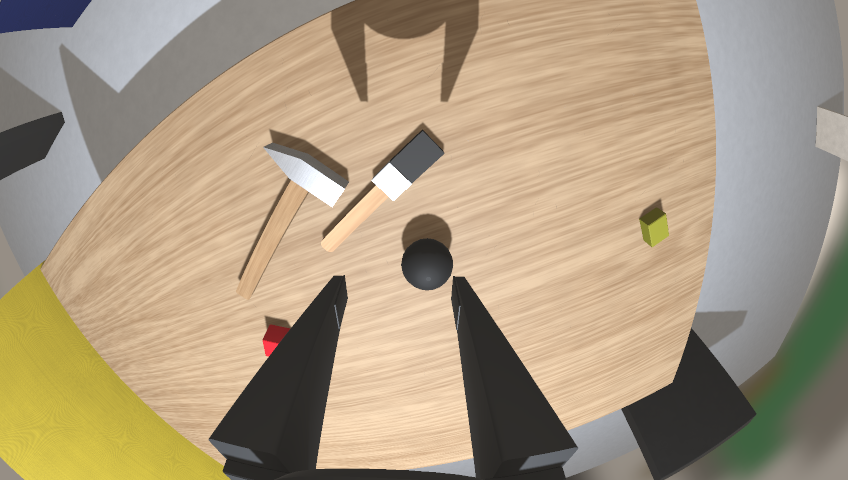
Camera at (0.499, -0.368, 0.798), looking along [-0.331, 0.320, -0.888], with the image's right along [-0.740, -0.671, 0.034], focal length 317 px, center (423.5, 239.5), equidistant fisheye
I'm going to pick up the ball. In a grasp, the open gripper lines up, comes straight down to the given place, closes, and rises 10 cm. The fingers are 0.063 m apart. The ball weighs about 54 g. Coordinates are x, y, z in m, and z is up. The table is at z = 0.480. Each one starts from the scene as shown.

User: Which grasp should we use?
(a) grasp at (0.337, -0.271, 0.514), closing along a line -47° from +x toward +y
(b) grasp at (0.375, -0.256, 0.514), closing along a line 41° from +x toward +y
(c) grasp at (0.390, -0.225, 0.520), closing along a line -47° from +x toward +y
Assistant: (b)
